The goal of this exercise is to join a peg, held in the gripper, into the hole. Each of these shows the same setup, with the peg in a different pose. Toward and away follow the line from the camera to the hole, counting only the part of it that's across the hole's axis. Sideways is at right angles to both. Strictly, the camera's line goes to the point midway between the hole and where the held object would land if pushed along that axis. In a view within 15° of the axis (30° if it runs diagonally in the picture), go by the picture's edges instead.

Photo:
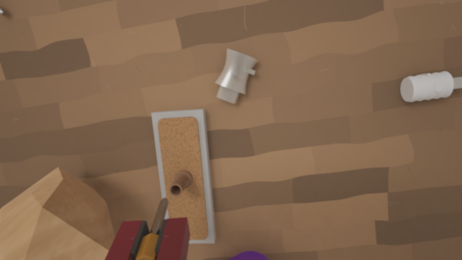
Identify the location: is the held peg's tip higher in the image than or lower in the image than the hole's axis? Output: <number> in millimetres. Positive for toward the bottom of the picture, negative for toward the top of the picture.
-2.3
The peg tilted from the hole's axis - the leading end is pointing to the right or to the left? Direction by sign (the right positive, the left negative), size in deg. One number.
-6
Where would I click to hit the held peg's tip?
[165, 199]
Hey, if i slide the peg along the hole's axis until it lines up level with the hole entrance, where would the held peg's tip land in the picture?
[174, 186]

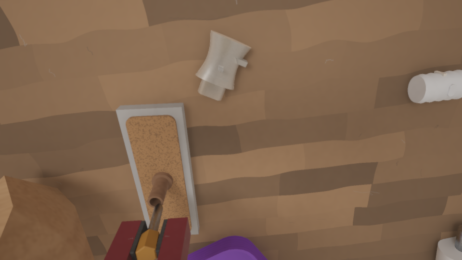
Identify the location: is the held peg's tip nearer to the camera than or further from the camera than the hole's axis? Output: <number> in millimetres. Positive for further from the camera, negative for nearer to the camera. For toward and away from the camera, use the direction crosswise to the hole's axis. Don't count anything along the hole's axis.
1.3
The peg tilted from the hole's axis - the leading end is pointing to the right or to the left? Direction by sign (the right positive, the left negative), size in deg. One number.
-2
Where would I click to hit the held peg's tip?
[159, 205]
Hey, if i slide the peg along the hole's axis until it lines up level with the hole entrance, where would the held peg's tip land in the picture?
[159, 205]

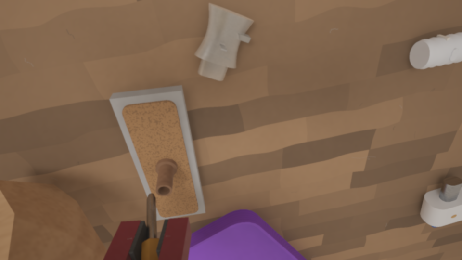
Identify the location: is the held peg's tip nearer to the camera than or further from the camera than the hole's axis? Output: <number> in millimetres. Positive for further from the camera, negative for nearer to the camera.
2.7
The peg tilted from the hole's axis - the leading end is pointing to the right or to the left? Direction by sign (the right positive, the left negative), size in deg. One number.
-8
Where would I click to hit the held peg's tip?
[151, 194]
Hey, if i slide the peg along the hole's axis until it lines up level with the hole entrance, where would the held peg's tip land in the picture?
[151, 193]

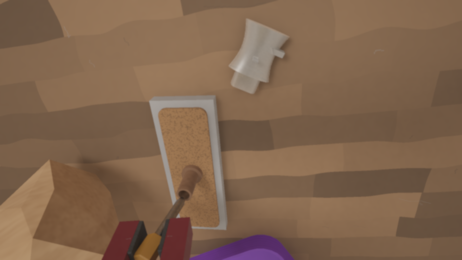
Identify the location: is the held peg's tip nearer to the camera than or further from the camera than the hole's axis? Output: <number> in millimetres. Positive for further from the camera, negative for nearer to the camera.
1.3
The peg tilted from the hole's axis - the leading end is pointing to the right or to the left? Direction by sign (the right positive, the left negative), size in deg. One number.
9
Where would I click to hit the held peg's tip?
[182, 199]
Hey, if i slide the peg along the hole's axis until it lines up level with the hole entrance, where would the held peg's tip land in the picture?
[183, 196]

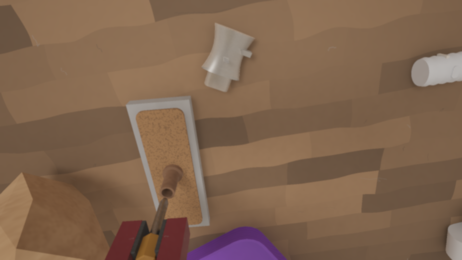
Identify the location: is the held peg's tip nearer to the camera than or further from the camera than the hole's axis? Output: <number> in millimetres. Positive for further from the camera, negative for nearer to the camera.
0.0
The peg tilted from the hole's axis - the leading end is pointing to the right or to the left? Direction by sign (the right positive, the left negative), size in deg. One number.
0
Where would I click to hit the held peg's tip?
[165, 199]
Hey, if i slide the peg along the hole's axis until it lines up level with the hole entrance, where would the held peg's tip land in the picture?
[167, 192]
